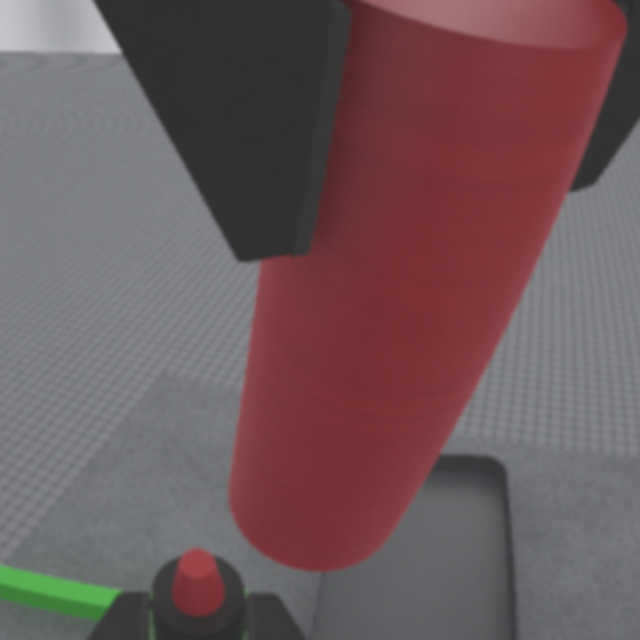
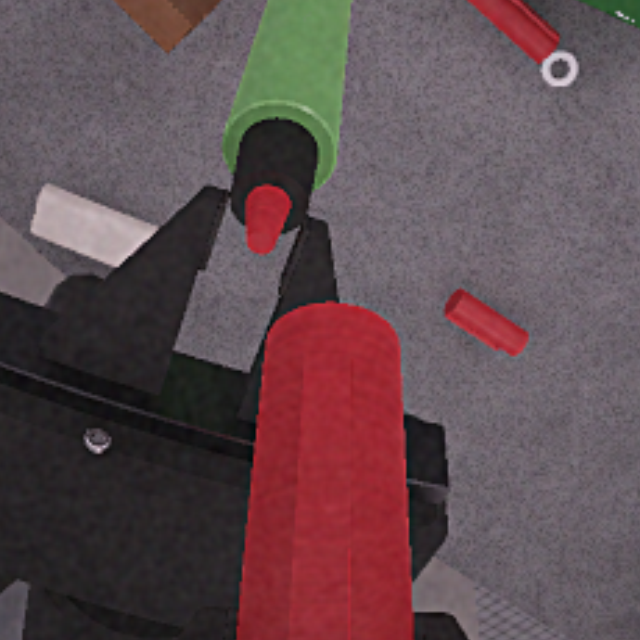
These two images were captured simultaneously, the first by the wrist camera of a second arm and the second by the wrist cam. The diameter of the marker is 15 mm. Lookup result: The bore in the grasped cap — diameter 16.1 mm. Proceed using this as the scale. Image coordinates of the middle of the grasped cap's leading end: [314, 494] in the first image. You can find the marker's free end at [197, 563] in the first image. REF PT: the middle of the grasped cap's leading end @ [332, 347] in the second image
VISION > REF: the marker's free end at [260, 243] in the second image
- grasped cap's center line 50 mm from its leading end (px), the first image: [440, 85]
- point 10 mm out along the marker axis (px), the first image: [196, 530]
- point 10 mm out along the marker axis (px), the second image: [252, 283]
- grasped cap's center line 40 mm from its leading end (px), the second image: [326, 599]
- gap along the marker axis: 18.5 mm
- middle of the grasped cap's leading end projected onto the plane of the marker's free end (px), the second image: [338, 267]
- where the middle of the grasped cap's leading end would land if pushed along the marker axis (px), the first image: [297, 562]

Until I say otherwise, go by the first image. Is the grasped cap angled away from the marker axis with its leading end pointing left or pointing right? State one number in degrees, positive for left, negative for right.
3

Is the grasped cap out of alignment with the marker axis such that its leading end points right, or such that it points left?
left

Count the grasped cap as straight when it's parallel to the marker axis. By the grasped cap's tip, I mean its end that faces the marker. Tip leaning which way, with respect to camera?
Away from the camera.

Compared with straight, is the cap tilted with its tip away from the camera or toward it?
It's tilted with its tip away from the camera.

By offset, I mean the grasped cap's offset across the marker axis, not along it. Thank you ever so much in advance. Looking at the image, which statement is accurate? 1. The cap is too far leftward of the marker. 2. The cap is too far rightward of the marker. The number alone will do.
2

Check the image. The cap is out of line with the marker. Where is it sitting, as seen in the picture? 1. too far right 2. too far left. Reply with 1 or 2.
1

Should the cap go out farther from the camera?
No

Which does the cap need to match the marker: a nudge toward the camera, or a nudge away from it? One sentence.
It needs a nudge toward the camera.
